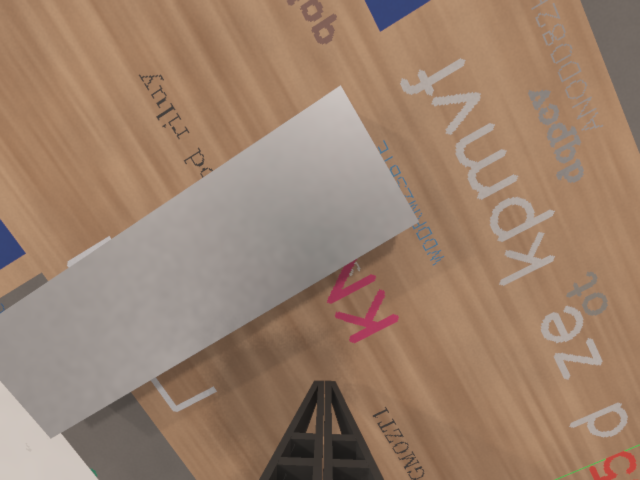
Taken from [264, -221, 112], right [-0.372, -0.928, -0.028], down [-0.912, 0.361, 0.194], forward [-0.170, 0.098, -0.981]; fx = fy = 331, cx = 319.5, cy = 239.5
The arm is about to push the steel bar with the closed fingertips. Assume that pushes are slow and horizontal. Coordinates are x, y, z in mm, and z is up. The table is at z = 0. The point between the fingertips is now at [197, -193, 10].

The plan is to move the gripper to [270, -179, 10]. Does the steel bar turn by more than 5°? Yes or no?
Yes

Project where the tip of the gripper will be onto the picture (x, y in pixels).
[199, 206]

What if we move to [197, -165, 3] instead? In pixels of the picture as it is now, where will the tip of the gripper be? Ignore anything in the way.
[256, 399]

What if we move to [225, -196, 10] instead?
[302, 313]

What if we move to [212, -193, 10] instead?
[308, 351]
